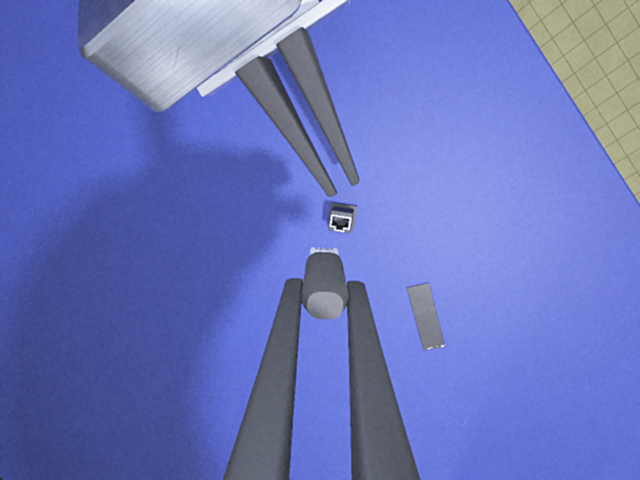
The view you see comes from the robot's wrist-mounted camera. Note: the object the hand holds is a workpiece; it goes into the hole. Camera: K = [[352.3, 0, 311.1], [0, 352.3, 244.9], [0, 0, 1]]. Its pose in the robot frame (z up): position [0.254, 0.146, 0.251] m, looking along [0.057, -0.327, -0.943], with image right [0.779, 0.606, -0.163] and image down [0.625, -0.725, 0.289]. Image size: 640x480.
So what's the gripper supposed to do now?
Swing the workpiece's tail end 7.9 degrees left, pivoting on its leading end. Turn it 5.1 degrees clockwise, as seen from its tail end. Move the workpiece 5.2 mm down in the image. Then push it straight in.

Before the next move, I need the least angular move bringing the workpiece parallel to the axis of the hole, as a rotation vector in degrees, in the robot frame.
[6, -6, 0]

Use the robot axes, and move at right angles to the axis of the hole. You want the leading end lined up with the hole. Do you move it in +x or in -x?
+x

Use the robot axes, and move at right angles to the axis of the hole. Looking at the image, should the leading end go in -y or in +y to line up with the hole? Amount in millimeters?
4.1 mm -y

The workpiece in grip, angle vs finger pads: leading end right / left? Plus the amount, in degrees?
0.1 degrees left

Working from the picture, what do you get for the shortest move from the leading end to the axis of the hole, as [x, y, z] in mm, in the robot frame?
[3.3, -4.1, 0.0]

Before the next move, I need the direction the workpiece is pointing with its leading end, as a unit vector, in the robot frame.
[-0.10, -0.10, -0.99]
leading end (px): (323, 254)
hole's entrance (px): (340, 222)
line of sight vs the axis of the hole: 14.0 degrees
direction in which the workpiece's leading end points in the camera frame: [0.03, -0.28, 0.96]
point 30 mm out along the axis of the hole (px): (336, 233)
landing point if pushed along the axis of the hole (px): (340, 214)
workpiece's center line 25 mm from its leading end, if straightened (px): (315, 275)
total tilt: 7.9 degrees
